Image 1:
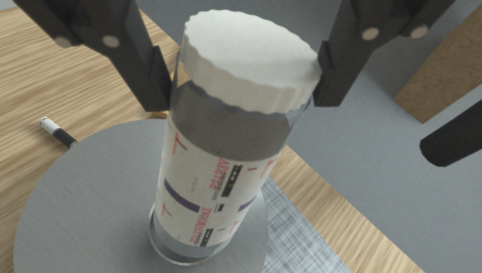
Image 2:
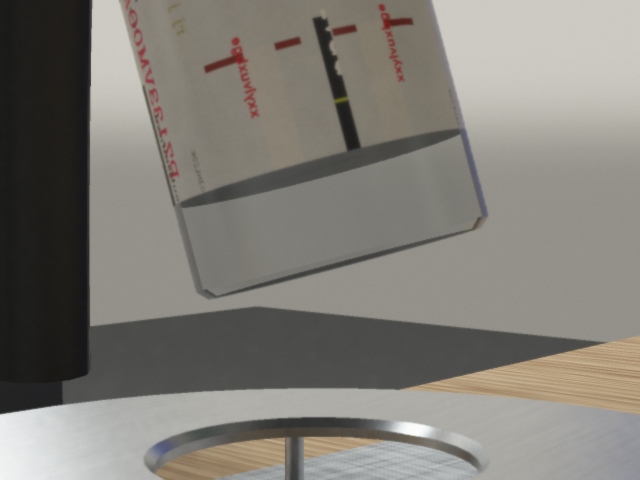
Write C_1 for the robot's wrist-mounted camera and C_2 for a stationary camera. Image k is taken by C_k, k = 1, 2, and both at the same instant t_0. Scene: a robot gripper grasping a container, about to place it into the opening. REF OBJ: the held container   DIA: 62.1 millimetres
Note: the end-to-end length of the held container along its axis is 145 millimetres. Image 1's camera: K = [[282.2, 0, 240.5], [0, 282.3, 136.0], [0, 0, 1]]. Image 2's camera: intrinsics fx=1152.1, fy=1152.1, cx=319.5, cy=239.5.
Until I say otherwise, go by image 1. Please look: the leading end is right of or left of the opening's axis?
Right
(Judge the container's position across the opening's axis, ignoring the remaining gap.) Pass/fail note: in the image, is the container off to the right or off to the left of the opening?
Off to the right
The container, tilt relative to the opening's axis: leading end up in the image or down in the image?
Down
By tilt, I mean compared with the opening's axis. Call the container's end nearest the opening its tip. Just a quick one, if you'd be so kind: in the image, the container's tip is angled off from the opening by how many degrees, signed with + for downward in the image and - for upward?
+15°
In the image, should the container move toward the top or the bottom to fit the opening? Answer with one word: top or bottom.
top
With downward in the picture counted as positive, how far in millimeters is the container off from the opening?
+5.8 mm
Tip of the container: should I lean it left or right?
Right.
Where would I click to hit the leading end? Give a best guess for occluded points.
[196, 217]
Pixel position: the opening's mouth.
[189, 221]
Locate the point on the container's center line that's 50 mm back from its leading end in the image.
[209, 178]
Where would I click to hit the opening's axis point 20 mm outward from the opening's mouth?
[191, 215]
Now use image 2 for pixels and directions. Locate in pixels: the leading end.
[344, 263]
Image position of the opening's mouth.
[317, 452]
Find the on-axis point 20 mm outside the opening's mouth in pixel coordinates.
[317, 356]
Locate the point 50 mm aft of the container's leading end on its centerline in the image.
[282, 29]
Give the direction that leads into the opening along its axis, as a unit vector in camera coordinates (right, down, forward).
[0.00, 1.00, 0.05]
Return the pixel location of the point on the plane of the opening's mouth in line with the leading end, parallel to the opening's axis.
[344, 449]
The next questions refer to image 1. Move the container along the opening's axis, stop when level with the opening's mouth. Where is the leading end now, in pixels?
[192, 228]
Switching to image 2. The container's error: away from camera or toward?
Away from the camera.
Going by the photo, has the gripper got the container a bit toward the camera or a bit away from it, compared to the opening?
A bit away from the camera, 2.9 mm.
